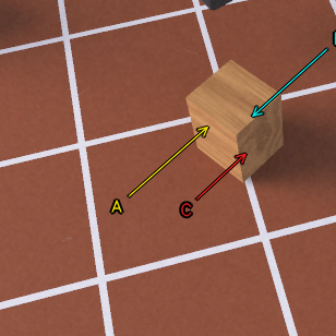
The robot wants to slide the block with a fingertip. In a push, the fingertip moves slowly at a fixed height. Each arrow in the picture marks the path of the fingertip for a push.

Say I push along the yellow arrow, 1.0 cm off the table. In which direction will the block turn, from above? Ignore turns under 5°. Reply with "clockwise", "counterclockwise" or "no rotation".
clockwise
